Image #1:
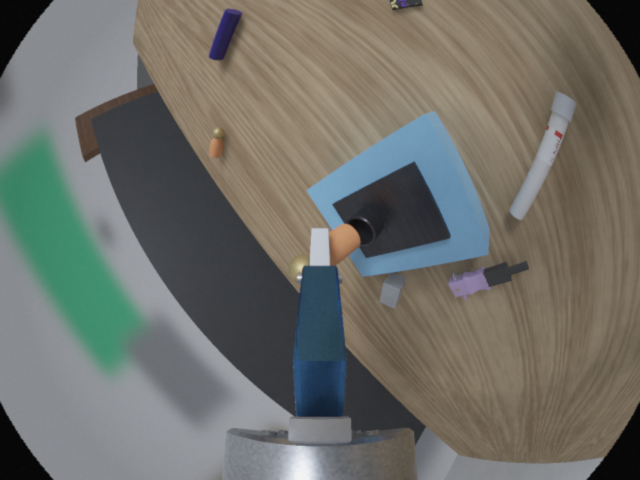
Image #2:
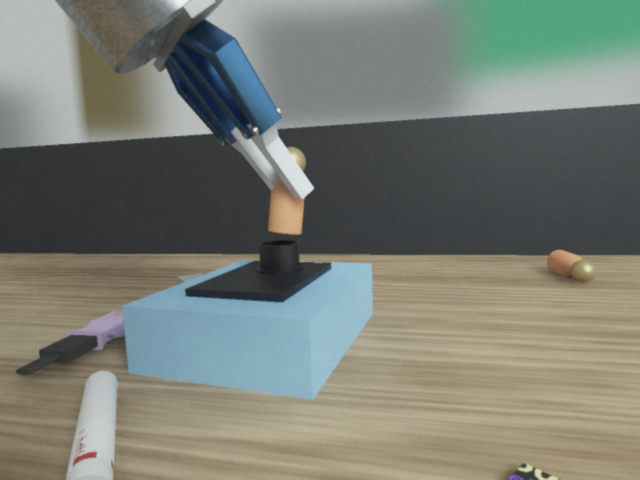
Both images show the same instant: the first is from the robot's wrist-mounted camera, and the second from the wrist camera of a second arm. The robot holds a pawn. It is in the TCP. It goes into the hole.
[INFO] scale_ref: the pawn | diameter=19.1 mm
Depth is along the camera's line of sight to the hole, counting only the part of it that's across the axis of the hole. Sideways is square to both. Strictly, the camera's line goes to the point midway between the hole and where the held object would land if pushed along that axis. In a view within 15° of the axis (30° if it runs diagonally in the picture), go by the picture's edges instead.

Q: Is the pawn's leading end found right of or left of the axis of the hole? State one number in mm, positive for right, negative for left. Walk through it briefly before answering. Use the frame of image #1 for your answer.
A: Leading end at x=349, y=236, hole at x=359, y=232
Gap along the axis ≈ 5.0 mm
Pushed straight in, it lands at x=353, y=232
Its miss has a component of 4.6 px left
Scale that way ≈ 1.5 px/mm
Offset = 4.6 / 1.5 = 3.1 mm
Answer: -3.1

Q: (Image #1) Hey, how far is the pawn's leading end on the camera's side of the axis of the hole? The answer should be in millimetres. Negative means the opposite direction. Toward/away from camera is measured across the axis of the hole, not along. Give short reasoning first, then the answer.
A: Image #1: leading end at x=349, y=236, hole at x=359, y=232
Image #2: leading end at x=284, y=232, hole at x=278, y=242
Let g be the gap along the axis, d the offset away from image #1's camera, and s the offset to the right in image #1
s ≈ -3.0 mm
In image #1 it looks 7.1 mm out along the axis: 0.7 g + 0.71 d + 0.01 s = 7.1
In image #2 it looks 5.6 mm out along the axis: 0.99 g + 0.14 d + 0.01 s = 5.6
Solving: g = 5.0 mm, d = 5.2 mm
Answer: -5.2

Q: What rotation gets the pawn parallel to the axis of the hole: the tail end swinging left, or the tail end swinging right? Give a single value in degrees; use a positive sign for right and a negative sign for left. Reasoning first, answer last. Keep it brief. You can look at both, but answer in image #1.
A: Leading end at x=349, y=236
30 mm back along its center line: x=316, y=260
If it were straight, that would be at x=322, y=263
The difference has a component of 6.8 px left
At about 1.72 px/mm, that's 6.8 / 1.72 = 4.0 mm
Its tail end leans asin(4.0 / 30) = 8° that way, so its leading end points right
Answer: 8
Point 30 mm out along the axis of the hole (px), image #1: x=334, y=258
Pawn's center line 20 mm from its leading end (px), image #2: x=287, y=197
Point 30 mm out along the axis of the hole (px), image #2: x=276, y=189
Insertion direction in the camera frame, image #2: [0.04, 0.99, 0.13]
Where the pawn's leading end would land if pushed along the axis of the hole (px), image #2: x=284, y=241

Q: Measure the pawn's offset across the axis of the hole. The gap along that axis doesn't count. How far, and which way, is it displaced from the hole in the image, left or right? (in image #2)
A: 3.4 mm right

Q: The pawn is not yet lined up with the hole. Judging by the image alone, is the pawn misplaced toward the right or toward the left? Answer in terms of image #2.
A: Toward the right
